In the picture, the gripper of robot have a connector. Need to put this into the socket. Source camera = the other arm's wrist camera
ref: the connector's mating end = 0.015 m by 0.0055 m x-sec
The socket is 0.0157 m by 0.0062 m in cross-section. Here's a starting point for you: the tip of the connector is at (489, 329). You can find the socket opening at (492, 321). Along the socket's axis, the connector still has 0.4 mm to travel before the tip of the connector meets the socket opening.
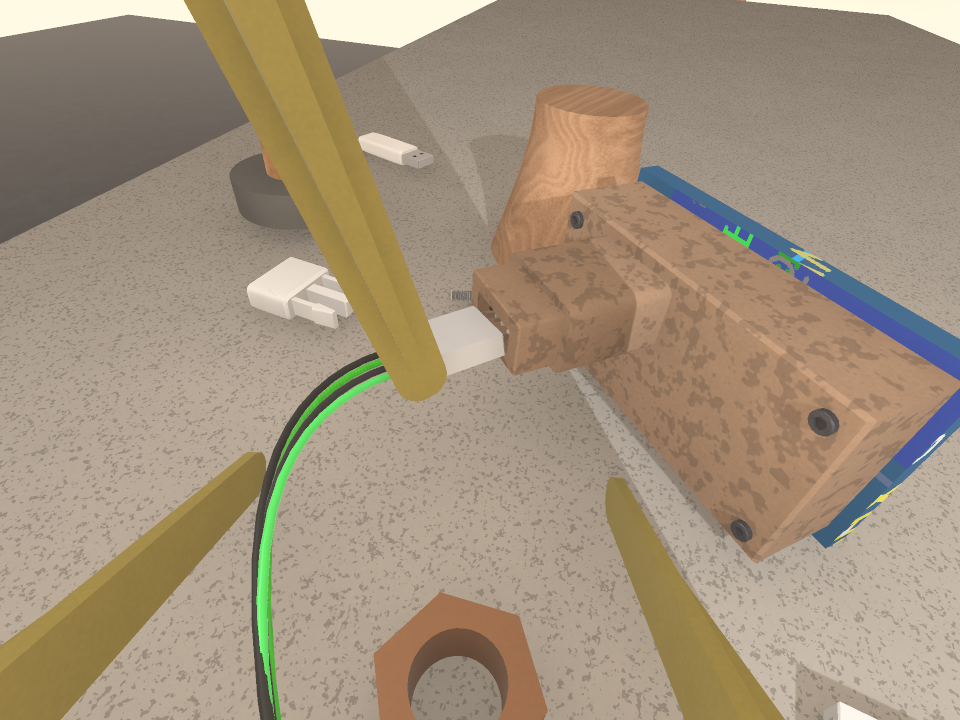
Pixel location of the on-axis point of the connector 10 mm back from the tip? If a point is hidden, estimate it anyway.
(448, 342)
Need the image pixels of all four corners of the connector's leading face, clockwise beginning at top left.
(474, 305), (503, 333), (505, 354), (477, 325)
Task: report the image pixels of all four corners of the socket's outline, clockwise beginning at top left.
(478, 290), (509, 331), (506, 354), (477, 312)
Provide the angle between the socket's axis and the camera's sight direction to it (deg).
68°
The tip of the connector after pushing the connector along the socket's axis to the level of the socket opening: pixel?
(491, 328)
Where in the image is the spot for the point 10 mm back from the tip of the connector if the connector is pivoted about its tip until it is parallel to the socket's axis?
(447, 339)
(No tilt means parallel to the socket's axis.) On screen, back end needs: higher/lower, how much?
Higher, 5°
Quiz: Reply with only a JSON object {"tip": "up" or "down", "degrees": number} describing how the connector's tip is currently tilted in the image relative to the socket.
{"tip": "up", "degrees": 5}
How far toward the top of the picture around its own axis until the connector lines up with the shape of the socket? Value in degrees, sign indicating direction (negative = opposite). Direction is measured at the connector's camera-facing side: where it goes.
-11
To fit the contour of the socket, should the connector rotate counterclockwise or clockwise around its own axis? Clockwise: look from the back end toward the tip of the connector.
clockwise
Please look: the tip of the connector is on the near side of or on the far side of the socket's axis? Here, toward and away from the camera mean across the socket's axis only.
far side
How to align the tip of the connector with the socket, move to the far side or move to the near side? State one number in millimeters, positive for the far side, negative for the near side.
-2
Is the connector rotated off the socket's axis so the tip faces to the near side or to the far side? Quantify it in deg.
near side, 3°
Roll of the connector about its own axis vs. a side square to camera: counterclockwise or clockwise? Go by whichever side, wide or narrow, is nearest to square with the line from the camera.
clockwise
